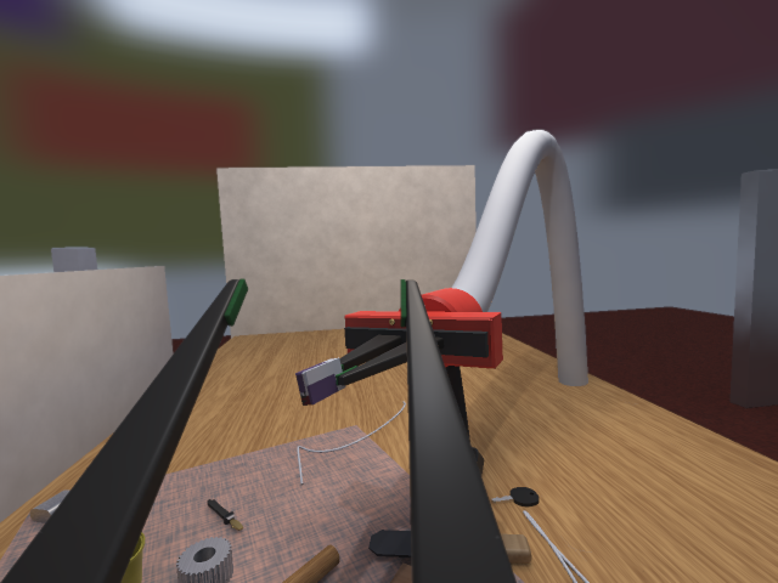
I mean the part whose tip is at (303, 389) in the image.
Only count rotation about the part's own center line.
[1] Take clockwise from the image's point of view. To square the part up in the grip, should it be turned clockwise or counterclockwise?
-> clockwise

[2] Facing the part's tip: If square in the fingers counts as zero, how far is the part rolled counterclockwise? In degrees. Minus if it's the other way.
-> 11
